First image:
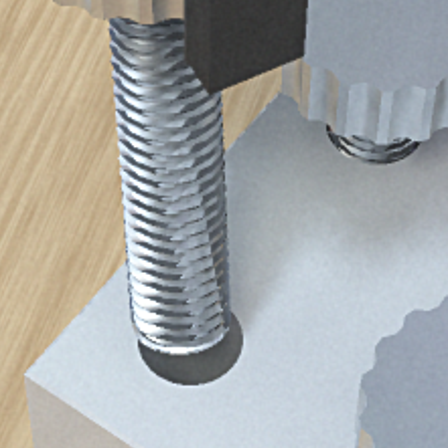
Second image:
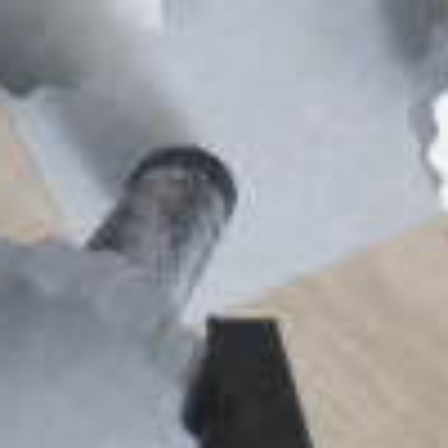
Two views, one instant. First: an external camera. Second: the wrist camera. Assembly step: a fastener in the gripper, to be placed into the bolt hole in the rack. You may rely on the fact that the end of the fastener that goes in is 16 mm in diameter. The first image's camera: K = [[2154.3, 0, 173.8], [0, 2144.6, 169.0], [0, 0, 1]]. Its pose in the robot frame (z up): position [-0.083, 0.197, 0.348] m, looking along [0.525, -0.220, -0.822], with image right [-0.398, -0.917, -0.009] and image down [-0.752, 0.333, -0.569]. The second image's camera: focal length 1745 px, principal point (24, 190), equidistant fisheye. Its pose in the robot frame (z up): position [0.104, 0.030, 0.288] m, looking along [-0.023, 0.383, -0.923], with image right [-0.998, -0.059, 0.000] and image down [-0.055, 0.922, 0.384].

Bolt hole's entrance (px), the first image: (190, 339)
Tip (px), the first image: (181, 322)
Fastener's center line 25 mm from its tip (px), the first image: (174, 200)
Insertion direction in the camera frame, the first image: [0.01, 0.57, 0.82]
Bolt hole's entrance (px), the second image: (180, 197)
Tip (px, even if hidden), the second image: (175, 216)
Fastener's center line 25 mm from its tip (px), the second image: (138, 270)
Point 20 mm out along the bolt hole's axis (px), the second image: (192, 254)
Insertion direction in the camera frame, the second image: [0.00, -0.38, 0.92]
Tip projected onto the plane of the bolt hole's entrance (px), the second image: (173, 204)
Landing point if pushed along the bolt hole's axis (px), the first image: (181, 336)

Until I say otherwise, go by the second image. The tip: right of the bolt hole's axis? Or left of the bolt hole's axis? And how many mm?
Left, 1 mm

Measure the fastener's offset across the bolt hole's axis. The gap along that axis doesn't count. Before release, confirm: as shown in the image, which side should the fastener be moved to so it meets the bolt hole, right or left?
Right

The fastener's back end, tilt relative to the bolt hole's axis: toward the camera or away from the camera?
Toward

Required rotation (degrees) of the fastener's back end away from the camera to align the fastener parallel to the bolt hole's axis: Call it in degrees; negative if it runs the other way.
9

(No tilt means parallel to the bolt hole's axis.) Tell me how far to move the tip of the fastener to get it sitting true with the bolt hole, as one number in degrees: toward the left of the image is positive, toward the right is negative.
14°

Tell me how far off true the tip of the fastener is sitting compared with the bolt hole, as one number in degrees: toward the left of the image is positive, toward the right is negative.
-14°

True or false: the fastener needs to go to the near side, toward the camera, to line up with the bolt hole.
True

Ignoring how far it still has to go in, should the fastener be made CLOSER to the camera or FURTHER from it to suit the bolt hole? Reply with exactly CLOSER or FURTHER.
CLOSER

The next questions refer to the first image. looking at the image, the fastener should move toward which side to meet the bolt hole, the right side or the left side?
the right side

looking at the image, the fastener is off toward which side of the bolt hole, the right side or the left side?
the left side
